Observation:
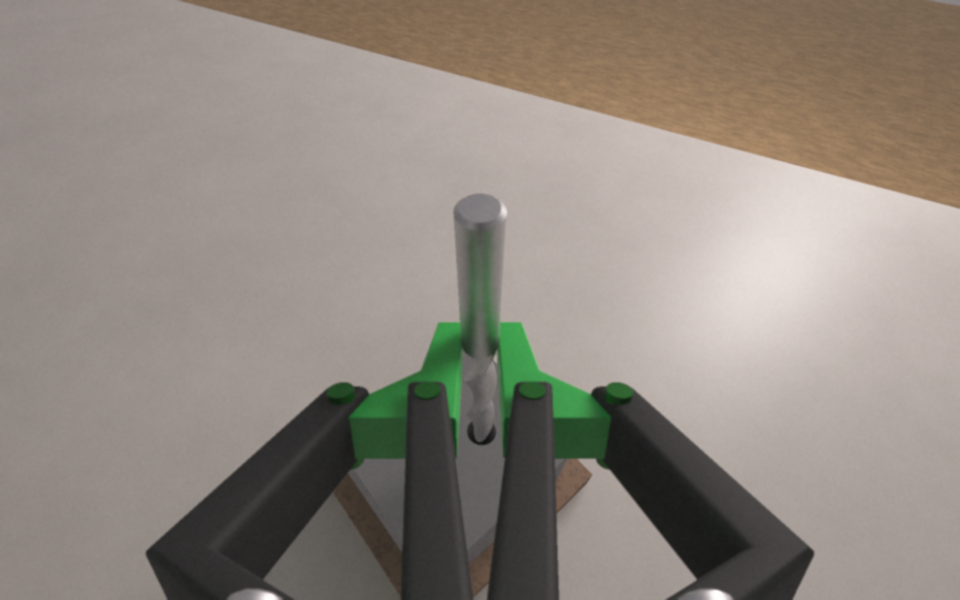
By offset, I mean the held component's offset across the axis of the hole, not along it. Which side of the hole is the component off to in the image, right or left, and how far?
Left, 0.6 mm

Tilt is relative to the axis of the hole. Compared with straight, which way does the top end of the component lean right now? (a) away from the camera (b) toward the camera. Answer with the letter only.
b

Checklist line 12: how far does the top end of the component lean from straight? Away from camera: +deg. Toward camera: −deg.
-4°

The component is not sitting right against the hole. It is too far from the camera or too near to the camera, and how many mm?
Too near to the camera, by 4.3 mm.

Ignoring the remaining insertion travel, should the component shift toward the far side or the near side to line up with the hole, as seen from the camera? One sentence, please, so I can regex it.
It should shift toward the far side.

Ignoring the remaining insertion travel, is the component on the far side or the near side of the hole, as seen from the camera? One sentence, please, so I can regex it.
It is on the near side.

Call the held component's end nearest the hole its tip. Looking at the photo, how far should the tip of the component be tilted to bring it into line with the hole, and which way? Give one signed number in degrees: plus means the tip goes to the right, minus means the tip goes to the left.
-3°
